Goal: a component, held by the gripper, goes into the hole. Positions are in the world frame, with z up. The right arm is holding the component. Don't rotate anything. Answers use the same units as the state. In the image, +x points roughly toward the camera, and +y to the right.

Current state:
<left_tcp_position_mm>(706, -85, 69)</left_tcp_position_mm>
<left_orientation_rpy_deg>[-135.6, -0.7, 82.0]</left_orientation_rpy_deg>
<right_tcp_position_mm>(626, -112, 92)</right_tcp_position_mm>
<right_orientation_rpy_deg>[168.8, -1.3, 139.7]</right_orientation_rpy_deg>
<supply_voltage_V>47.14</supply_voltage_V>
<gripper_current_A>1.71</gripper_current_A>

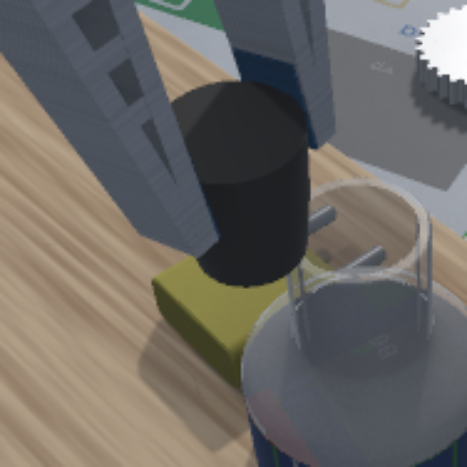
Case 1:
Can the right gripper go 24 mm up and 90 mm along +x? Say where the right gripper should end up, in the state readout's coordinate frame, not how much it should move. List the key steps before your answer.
Now at (626, -112, 92)
Move by (90, 0, 24)
x: 626 + 90 = 716
y: -112 + 0 = -112
z: 92 + 24 = 116
So: (716, -112, 116)
